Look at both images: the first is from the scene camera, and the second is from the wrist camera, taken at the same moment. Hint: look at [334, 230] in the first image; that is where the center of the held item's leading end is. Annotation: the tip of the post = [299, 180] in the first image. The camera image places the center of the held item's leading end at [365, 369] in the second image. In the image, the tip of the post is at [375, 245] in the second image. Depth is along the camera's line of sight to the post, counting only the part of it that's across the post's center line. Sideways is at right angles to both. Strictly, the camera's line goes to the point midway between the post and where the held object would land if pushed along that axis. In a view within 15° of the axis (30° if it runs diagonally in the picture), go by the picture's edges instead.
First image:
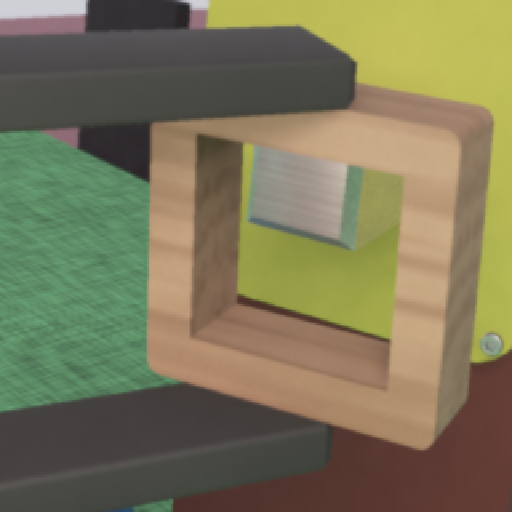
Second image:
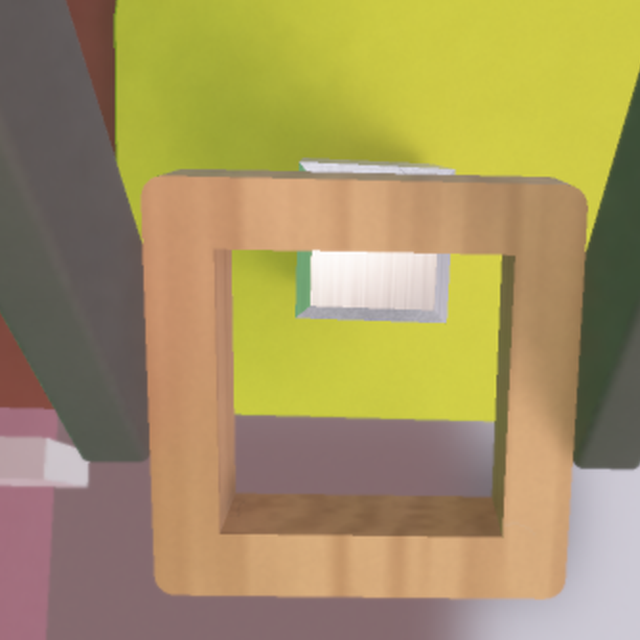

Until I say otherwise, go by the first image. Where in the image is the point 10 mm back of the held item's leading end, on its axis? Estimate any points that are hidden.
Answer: [304, 252]
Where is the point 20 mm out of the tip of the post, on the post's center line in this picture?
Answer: [237, 210]
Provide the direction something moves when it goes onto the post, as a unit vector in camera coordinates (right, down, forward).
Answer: [0.41, -0.17, 0.89]
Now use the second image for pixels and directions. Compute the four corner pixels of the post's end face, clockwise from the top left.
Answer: [314, 178], [440, 184], [434, 310], [310, 305]
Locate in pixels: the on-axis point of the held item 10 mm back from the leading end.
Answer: [364, 389]
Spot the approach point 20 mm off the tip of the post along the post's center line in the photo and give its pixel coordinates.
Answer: [383, 261]
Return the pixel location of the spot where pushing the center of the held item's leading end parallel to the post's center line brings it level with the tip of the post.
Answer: [361, 348]
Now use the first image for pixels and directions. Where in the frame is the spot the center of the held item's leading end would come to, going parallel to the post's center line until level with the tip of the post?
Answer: [374, 207]
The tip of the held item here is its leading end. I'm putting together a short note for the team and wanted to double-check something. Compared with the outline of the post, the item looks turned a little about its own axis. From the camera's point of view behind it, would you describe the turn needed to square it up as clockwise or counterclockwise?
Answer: Clockwise
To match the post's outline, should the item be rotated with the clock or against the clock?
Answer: with
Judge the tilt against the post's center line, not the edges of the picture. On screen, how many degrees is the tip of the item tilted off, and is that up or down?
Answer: 3°, up
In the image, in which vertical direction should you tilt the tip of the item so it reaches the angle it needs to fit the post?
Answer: Down
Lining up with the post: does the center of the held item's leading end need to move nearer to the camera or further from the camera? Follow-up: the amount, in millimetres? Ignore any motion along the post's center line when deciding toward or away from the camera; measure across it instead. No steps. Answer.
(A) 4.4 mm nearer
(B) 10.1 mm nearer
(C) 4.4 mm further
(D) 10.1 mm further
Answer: D
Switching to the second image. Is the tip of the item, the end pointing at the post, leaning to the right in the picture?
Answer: Yes
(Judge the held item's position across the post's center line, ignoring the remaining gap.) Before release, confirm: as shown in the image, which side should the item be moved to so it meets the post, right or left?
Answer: Right
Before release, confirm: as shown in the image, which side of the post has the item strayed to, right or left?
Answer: Left
